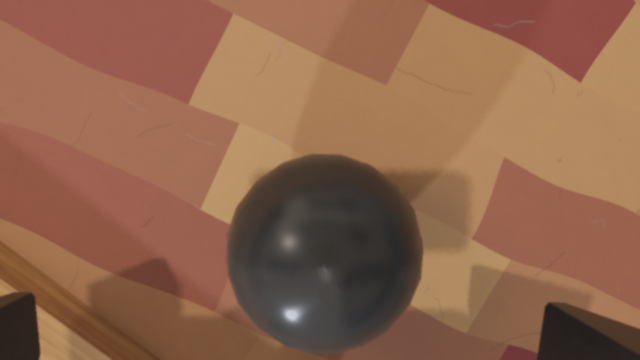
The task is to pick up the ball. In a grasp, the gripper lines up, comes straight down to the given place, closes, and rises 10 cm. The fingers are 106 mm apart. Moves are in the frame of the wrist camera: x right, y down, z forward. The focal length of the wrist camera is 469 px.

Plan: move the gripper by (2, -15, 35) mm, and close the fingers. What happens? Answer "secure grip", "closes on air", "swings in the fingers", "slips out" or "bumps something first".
secure grip
